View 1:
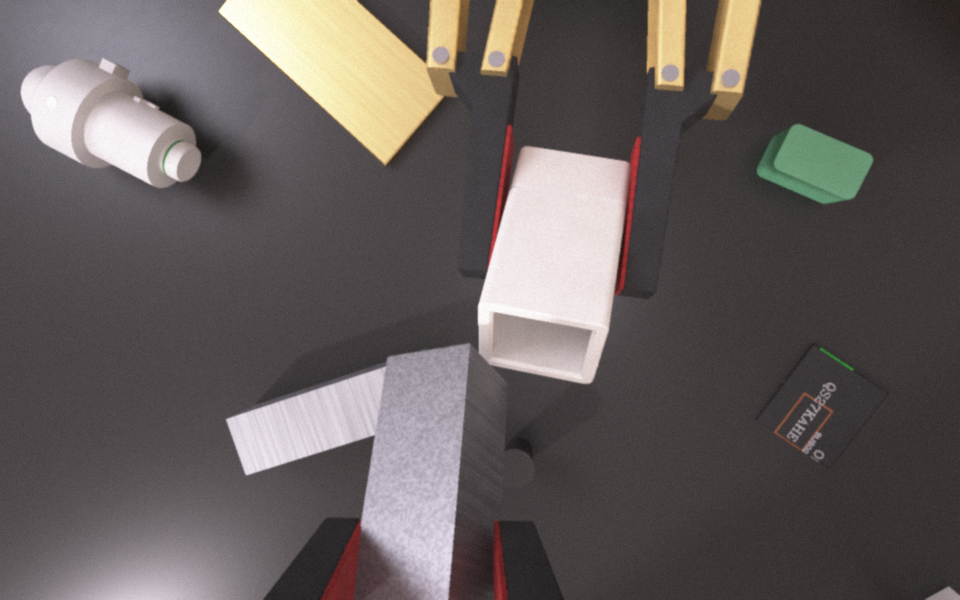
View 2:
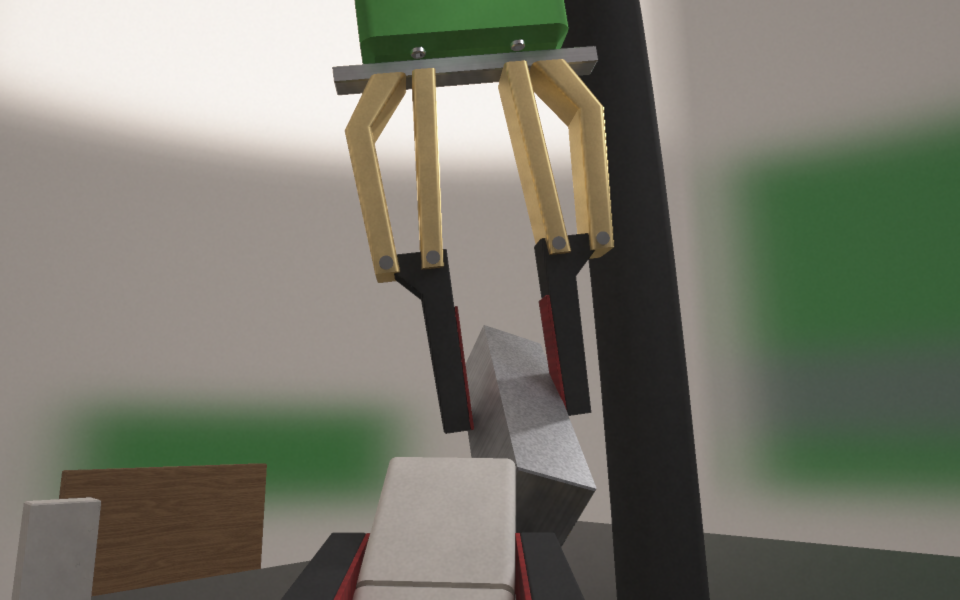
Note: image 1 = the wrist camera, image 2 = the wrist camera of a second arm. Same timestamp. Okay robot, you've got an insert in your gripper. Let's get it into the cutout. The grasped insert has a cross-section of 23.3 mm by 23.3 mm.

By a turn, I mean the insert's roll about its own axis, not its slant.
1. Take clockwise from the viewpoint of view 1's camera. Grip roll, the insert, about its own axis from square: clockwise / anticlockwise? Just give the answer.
anticlockwise
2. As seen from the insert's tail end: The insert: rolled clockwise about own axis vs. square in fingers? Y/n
no
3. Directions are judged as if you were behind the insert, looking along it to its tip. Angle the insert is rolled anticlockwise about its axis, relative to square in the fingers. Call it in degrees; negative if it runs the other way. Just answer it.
26.3
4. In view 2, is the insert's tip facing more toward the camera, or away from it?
toward
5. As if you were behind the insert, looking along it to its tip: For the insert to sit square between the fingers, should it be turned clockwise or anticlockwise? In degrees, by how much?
clockwise, 26.3°
